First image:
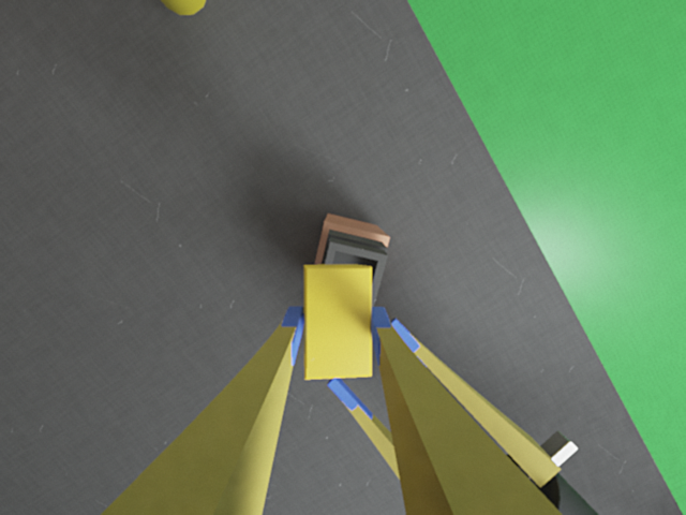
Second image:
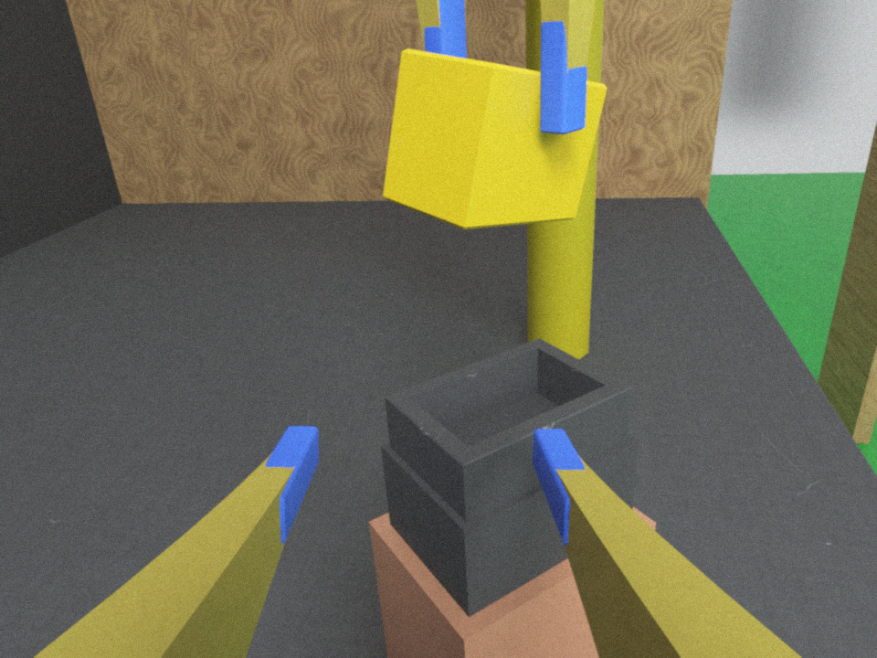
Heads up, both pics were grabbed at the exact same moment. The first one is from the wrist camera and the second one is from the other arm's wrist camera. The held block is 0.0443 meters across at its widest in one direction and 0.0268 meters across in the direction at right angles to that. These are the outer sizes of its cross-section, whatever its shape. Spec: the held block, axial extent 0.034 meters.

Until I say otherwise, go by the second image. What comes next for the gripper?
Swing the held block's back end 12 deg left and 5 deg towards the camera, pivoting on its leading end. Roll it 13 deg clockwise, as seen from its back end. Move the held block 5 mm right and 10 mm towards the camera. Then guide it straight in.
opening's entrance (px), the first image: (348, 289)
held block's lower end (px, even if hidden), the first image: (330, 309)
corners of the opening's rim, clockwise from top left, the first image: (335, 250), (378, 260), (360, 326), (319, 316)
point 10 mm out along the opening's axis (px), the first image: (349, 294)
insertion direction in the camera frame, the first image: [-0.01, -0.20, 0.98]
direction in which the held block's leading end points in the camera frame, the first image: [-0.13, 0.00, 0.99]
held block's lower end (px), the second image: (483, 210)
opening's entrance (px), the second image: (507, 391)
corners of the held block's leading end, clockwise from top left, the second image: (387, 200), (497, 195), (570, 219), (463, 229)
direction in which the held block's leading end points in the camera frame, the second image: [-0.16, 0.91, 0.38]
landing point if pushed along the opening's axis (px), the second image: (488, 373)
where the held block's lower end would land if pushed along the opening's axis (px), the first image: (332, 282)
